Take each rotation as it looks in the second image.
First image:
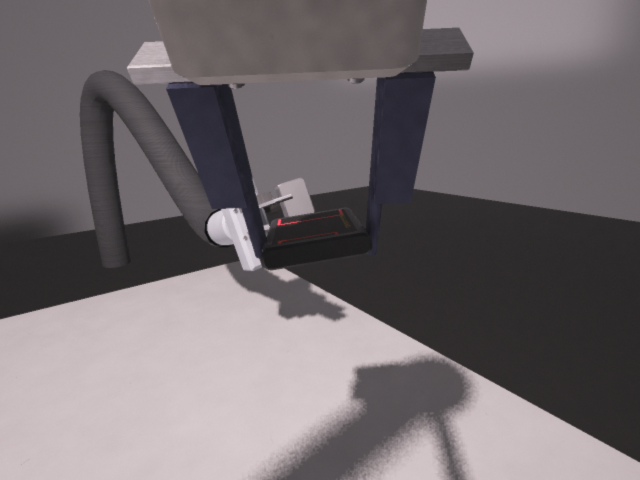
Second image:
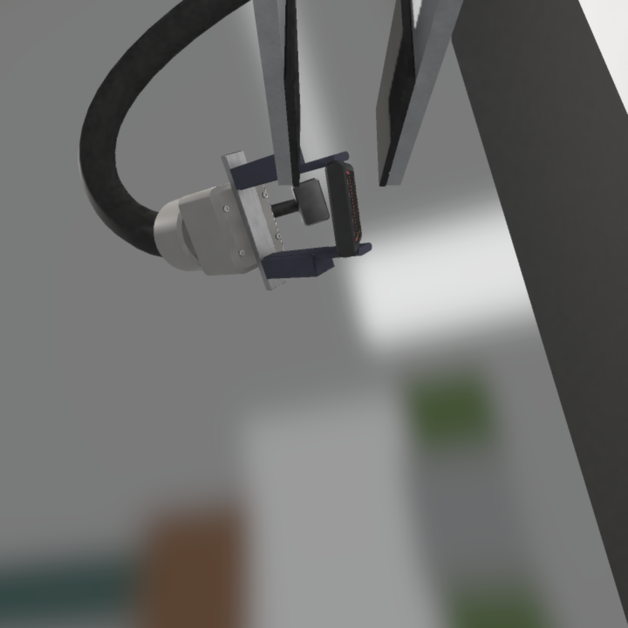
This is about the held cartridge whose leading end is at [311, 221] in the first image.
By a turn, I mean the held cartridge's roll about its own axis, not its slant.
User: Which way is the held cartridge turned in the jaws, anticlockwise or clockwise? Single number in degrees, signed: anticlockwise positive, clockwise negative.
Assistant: -7

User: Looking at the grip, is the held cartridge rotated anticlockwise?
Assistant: No
